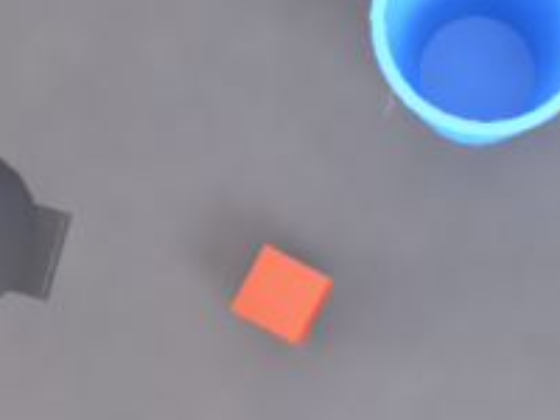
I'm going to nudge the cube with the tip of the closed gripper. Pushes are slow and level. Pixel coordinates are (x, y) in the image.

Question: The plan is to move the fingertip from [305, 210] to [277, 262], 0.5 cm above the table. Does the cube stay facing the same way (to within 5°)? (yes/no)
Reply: no
